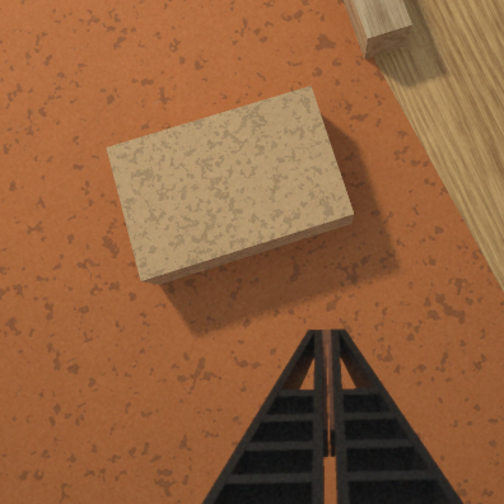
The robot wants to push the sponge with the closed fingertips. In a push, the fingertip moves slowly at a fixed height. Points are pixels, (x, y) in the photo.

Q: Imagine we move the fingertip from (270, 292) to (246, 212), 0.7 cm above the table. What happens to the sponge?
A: It slides along with almost no turn.
